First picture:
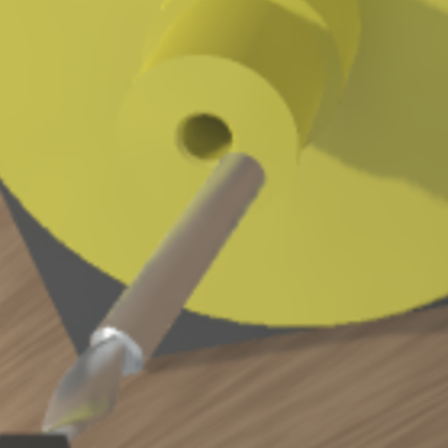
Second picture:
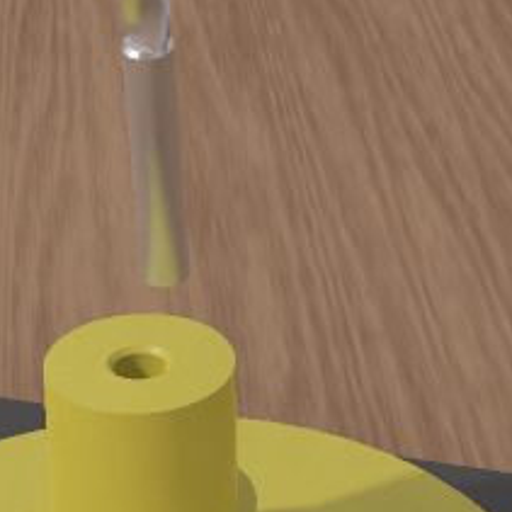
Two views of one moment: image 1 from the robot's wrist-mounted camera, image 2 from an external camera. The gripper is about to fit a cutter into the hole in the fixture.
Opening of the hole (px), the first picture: (205, 140)
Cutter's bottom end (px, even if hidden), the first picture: (243, 171)
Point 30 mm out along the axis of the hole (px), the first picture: (127, 295)
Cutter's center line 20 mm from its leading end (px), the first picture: (160, 290)
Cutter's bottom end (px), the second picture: (166, 275)
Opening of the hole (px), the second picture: (139, 362)
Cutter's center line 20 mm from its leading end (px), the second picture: (153, 119)
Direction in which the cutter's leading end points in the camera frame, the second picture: [0.00, 0.80, 0.60]
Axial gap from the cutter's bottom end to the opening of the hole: 7.3 mm
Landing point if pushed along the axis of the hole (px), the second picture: (168, 336)
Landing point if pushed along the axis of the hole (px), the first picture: (258, 138)

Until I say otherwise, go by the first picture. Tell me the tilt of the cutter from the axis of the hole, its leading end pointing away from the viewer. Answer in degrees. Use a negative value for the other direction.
-9.1

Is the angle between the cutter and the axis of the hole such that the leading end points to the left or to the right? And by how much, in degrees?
Right, 7.1°

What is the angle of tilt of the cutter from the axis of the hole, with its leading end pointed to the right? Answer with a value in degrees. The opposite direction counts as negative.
7.1

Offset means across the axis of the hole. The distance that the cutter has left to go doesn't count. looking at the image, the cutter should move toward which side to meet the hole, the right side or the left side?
the left side

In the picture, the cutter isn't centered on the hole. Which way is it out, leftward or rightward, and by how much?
Rightward, 4.8 mm

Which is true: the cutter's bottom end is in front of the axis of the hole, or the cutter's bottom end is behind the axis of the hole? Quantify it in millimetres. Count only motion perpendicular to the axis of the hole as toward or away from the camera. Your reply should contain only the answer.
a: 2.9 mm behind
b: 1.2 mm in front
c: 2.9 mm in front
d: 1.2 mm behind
c

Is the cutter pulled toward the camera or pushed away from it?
pulled

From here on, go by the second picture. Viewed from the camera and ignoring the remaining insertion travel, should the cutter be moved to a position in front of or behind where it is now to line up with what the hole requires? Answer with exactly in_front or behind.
in_front

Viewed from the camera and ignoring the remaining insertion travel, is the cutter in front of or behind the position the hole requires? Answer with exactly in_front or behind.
behind
